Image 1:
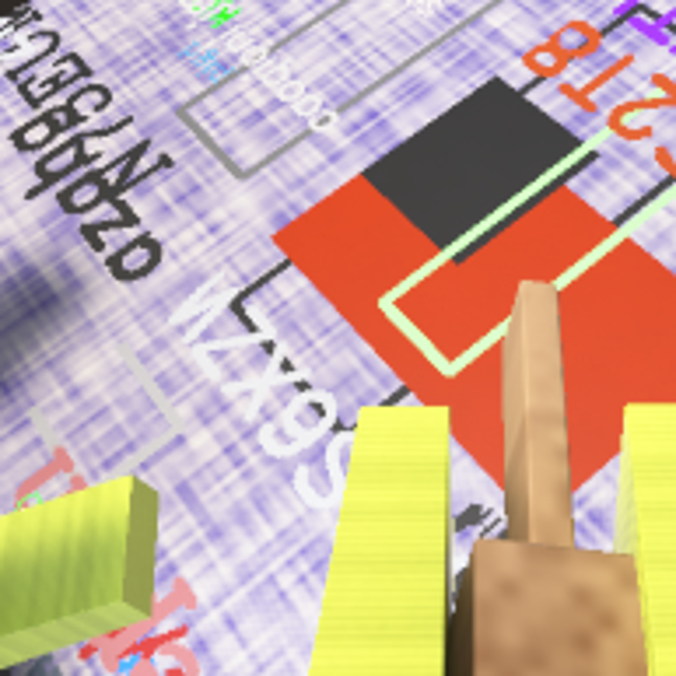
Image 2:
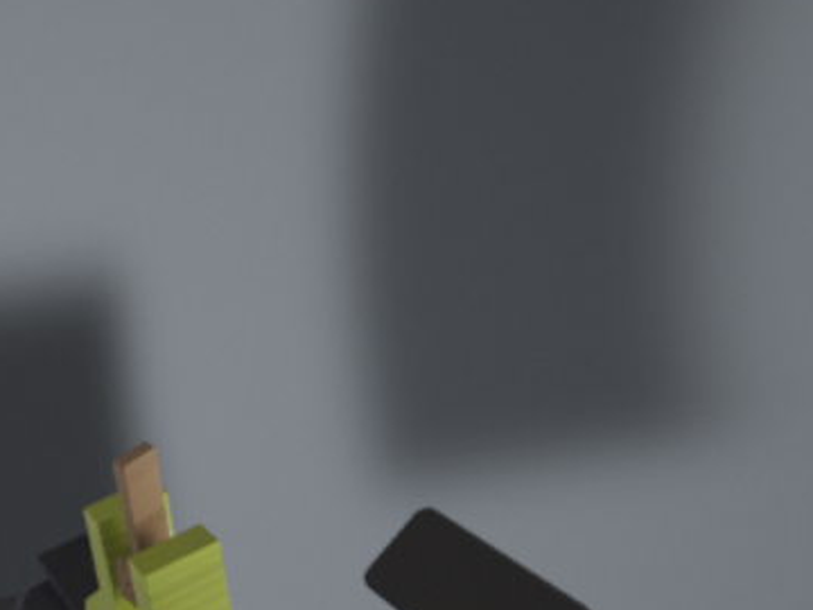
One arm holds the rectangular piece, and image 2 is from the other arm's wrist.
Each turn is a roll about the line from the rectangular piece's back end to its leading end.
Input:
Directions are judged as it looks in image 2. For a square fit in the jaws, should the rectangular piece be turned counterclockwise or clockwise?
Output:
Clockwise
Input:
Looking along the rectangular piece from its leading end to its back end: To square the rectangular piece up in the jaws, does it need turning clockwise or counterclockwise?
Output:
Clockwise
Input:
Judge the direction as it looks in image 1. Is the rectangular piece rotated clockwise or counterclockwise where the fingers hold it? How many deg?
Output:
11° clockwise
